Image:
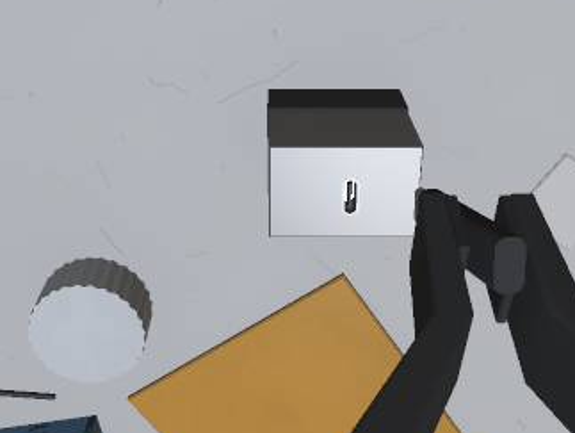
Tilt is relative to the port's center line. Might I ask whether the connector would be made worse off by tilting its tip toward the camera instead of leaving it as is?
No
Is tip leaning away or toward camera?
away
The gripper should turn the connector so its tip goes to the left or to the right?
So the tip goes to the right.
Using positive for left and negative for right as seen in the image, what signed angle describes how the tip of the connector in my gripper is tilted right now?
12°
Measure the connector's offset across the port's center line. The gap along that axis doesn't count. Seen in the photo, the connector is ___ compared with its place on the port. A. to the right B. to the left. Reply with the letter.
A
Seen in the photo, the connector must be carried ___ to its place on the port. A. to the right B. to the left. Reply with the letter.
B
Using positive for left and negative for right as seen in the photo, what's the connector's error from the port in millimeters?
-14.8 mm
